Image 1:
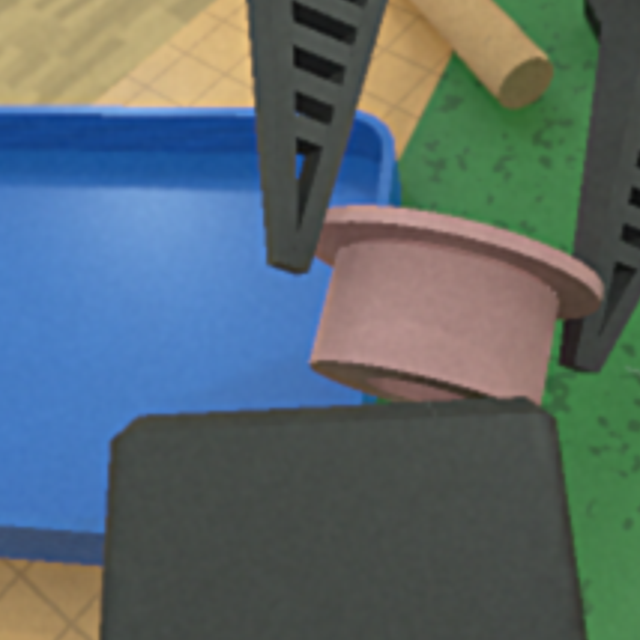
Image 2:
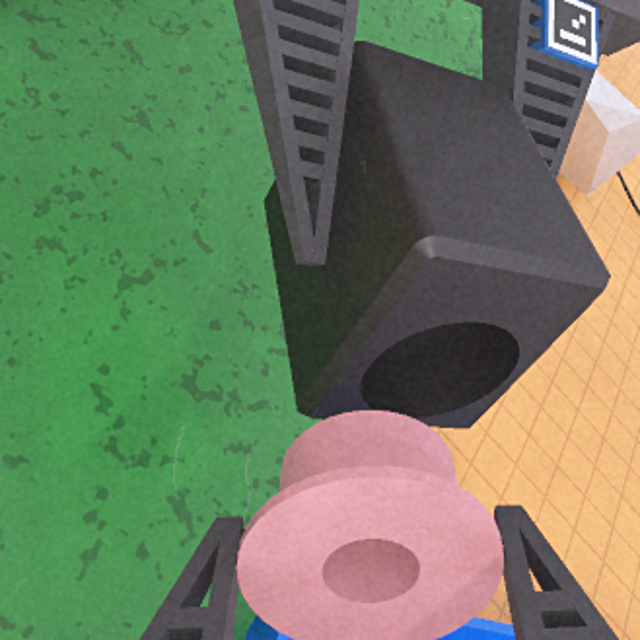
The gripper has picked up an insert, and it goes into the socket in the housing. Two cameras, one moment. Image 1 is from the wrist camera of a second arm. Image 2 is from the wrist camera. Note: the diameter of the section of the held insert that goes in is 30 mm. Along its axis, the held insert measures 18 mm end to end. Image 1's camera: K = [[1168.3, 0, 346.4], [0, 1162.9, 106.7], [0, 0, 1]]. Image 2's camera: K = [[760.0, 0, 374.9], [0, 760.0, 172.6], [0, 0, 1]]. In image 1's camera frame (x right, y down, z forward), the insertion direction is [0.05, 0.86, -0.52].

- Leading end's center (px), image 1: (421, 393)
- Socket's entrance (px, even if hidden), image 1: (331, 479)
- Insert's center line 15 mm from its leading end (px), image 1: (445, 282)
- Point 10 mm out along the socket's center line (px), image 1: (327, 393)
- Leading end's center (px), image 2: (368, 475)
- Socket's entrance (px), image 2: (440, 373)
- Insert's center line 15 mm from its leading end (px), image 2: (370, 553)
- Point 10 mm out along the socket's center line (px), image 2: (456, 422)
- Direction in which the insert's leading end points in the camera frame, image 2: [-0.04, -0.45, 0.89]
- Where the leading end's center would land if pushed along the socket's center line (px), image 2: (353, 406)
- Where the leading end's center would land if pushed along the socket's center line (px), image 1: (430, 499)
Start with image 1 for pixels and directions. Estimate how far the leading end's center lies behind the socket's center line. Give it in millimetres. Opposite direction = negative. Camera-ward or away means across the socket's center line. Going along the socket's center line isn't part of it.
13.2
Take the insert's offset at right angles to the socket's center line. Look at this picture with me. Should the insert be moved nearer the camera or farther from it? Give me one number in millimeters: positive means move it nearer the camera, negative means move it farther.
+13.2 mm
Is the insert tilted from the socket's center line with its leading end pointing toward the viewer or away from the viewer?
Away
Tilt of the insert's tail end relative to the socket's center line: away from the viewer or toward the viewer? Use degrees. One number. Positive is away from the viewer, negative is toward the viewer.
-9
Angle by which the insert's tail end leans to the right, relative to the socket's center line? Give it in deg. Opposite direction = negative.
17
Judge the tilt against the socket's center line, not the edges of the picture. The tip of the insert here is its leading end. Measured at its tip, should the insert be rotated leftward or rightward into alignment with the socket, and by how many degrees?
Rightward, 17°
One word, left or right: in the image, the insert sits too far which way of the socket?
right
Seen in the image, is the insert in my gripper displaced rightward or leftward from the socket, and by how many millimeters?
Rightward, 11.5 mm
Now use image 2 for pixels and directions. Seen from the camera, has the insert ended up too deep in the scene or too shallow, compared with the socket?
Too deep
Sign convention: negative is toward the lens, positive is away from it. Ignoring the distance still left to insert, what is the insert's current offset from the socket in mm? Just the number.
3.0
